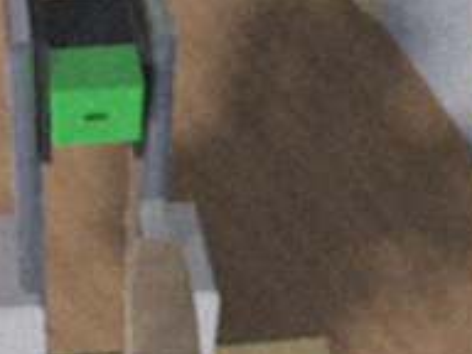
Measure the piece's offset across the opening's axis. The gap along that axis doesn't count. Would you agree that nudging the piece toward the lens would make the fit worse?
Yes
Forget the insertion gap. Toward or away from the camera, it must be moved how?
Away from the camera
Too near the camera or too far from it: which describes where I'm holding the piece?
Too near the camera.
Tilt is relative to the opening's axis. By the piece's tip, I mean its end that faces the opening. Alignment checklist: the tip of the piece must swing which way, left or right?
left
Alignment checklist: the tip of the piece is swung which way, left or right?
right
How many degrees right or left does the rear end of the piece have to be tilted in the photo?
5° right.
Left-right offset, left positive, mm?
-7.0 mm
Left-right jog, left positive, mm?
7.0 mm
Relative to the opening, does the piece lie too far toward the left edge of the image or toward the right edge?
It lies too far toward the right edge.
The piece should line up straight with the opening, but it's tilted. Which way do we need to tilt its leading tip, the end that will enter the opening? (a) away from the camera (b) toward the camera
b
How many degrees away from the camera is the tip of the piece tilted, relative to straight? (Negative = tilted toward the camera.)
7°
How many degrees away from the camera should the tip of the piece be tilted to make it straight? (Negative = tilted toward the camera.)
-7°
